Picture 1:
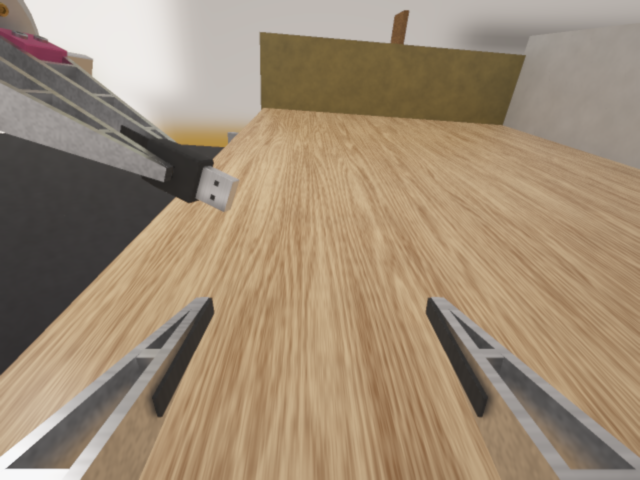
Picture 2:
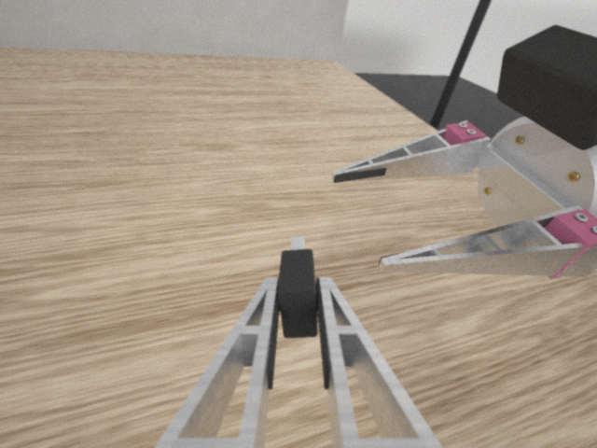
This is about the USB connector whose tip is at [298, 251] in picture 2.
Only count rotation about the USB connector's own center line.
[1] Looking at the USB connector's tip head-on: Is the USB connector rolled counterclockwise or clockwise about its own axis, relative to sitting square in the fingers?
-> Clockwise
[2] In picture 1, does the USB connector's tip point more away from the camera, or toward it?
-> Toward
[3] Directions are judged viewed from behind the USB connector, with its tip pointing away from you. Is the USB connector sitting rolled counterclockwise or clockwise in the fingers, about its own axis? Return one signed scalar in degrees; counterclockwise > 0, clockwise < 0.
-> 4
